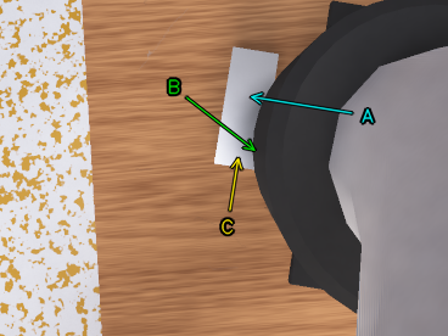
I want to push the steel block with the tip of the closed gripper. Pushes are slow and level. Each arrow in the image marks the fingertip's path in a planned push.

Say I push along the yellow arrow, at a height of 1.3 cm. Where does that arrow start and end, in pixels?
From (229, 210) to (238, 158)

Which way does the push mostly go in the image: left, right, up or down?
up

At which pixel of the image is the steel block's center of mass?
(245, 109)

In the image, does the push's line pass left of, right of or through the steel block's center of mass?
Through it

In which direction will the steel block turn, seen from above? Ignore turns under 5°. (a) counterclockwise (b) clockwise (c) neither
c
